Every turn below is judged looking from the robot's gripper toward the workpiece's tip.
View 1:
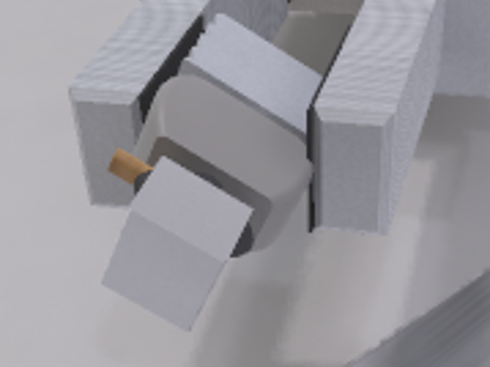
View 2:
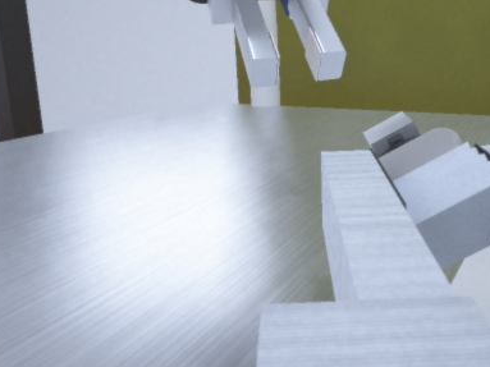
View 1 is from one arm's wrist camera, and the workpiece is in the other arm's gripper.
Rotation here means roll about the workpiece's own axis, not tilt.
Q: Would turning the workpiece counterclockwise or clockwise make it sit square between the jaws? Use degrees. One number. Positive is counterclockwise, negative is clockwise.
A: -28
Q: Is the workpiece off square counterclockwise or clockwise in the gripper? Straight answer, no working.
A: counterclockwise
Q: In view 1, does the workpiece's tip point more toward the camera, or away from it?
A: toward
